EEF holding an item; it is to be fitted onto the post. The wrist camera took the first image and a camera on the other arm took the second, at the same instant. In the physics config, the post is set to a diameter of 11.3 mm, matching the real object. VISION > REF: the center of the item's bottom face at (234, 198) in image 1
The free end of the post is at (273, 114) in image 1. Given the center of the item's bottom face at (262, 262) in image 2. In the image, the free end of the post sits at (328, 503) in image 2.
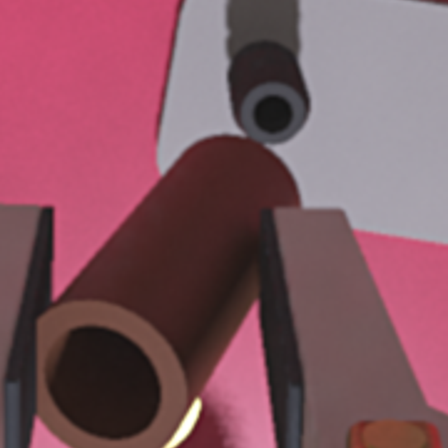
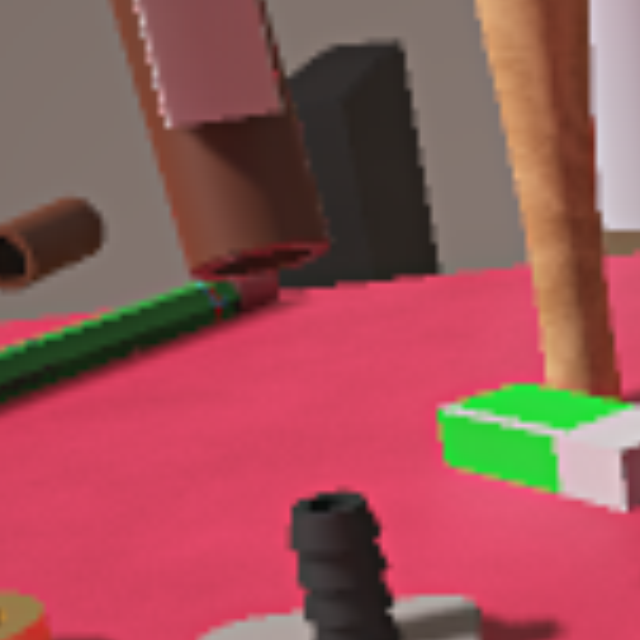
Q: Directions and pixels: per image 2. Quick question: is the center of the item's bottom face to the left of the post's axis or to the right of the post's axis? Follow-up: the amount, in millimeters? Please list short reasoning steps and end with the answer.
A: Leading end at (262, 262), post at (328, 503)
Gap along the axis ≈ 27.5 mm
Pushed straight on, it lands at (310, 490)
Its miss has a component of 15.3 px to the left
Scale that way ≈ 8.39 px/mm
Offset = 15.3 / 8.39 = 1.8 mm
Final answer: 1.8 mm left
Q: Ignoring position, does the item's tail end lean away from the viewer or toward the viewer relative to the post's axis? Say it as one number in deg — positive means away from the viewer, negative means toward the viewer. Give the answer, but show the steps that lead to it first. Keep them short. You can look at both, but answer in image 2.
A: If it were straight, the item would be seen about 80° from end-on
It's seen about 99° from end-on
Its tail end leans 99 - 80 = 19° away from the viewer, so its leading end points toward the viewer
Final answer: +19
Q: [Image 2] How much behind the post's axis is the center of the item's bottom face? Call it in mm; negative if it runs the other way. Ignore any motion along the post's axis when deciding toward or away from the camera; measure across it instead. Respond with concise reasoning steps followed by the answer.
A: Image 2: leading end at (262, 262), post at (328, 503)
Image 1: leading end at (234, 198), post at (273, 114)
Let g be the gap along the axis, d the offset away from image 2's camera, and s the offset to the right in image 2
s ≈ -1.8 mm
In image 2 it looks 28.1 mm out along the axis: 0.96 g + 0.3 d = 28.1
In image 1 it looks -6.7 mm across the axis (right is positive): -0.97 d + 0.24 s = -6.7
Solving: g = 27.3 mm, d = 6.5 mm
Final answer: +6.5
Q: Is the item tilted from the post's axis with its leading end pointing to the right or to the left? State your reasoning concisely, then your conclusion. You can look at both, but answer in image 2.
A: Leading end at (262, 262)
10 mm back along its center line: (237, 174)
If it were straight, that would be at (243, 172)
The difference has a component of 6.5 px to the left
At about 8.97 px/mm, that's 6.5 / 8.97 = 0.7 mm
Its tail end leans asin(0.7 / 10) = 4° that way, so its leading end points to the right
Final answer: Right
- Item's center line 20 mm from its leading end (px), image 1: (180, 273)
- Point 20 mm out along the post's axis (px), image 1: (284, 163)
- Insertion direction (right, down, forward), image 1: [-0.01, -0.18, 0.98]
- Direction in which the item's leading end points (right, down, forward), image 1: [0.32, -0.23, 0.92]
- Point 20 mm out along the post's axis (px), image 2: (293, 336)
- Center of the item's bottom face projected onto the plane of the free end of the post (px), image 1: (225, 126)
